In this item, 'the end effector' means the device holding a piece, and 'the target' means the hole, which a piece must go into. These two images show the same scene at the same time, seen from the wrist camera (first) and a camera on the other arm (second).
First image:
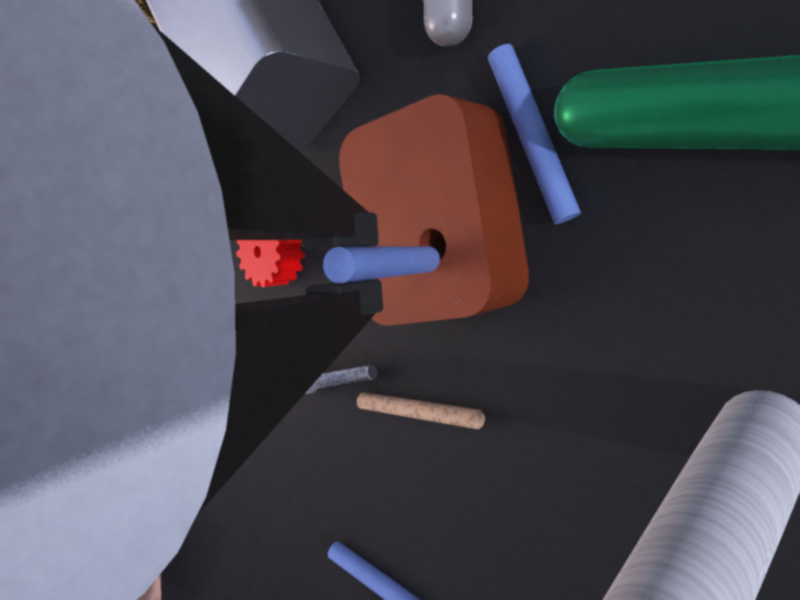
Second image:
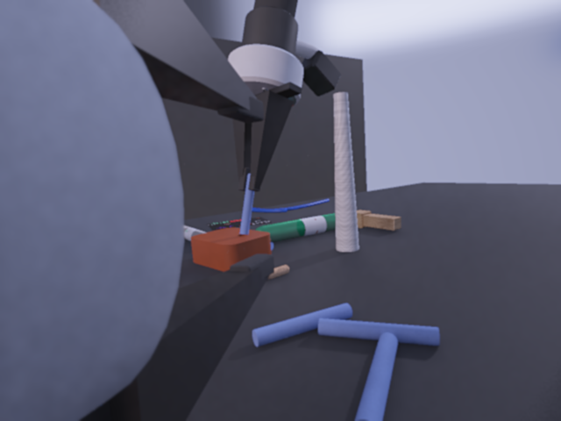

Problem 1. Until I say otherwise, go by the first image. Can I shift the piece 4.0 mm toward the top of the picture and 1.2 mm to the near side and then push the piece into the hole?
No. Swing the piece's tail end 17° to the far side, pivoting on its tip. Then make that move, and push it straight in.
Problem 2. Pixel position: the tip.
(427, 259)
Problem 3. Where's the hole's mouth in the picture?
(431, 245)
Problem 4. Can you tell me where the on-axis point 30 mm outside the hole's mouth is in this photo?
(364, 251)
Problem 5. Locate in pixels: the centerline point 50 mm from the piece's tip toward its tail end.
(349, 264)
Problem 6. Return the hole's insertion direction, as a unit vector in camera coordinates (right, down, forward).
[0.64, -0.12, 0.76]
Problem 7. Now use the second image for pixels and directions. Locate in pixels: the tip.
(244, 234)
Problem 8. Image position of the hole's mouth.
(242, 234)
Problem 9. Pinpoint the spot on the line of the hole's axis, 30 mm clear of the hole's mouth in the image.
(239, 202)
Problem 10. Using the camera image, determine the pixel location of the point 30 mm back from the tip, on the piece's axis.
(248, 201)
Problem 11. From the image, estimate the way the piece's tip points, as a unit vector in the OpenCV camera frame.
[-0.13, 0.99, -0.06]
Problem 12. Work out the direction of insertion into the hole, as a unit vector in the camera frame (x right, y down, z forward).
[0.07, 0.99, 0.15]
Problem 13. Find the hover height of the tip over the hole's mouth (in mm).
1.3 mm
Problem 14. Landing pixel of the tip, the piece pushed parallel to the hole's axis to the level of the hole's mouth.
(244, 235)
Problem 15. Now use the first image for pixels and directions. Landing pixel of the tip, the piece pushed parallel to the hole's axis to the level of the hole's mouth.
(429, 259)
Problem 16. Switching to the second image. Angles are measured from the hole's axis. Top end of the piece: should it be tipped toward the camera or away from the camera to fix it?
toward
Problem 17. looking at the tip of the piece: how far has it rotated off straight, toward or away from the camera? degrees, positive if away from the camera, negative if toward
-10°
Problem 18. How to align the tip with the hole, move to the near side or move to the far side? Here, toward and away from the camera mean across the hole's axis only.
far side
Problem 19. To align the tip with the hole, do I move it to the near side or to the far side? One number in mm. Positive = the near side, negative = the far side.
-4.0
